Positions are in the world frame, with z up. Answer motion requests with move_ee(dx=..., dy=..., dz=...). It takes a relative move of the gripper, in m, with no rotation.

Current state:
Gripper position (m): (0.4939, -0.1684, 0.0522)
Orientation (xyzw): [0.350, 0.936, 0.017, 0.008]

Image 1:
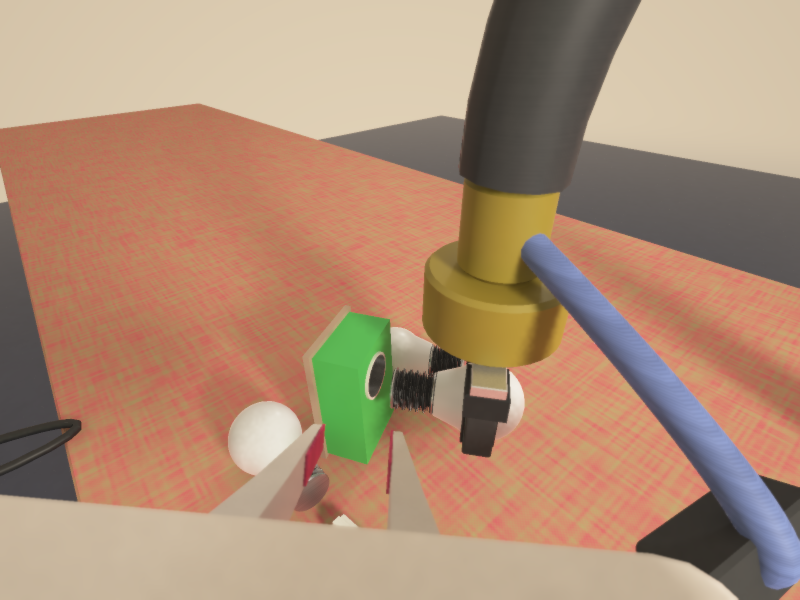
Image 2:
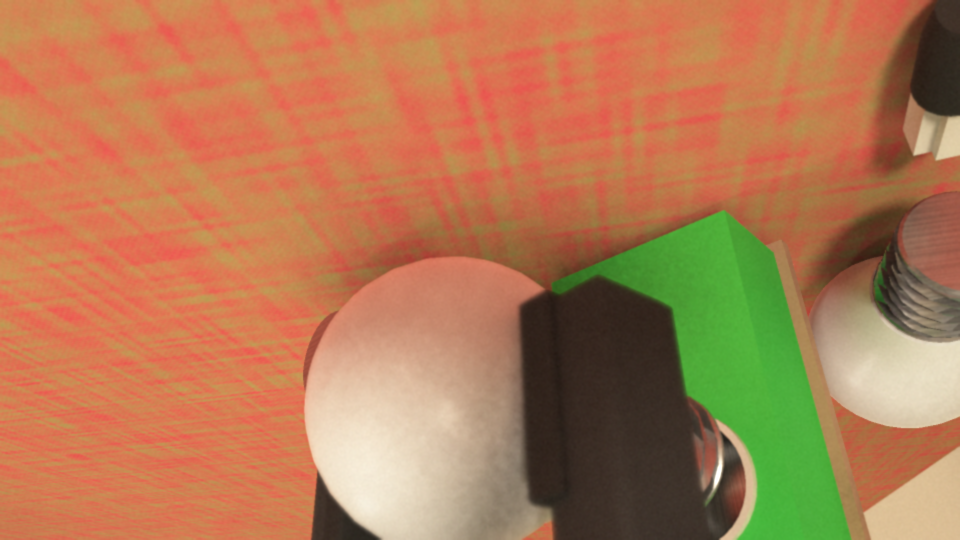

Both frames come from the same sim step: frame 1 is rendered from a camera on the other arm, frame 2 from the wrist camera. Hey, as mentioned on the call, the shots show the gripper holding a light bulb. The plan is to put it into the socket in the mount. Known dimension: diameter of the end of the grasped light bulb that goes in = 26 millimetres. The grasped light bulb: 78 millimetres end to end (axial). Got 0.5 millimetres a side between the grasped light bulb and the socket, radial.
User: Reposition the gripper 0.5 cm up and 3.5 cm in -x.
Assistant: move_ee(dx=-0.0350, dy=0.0000, dz=0.0050)
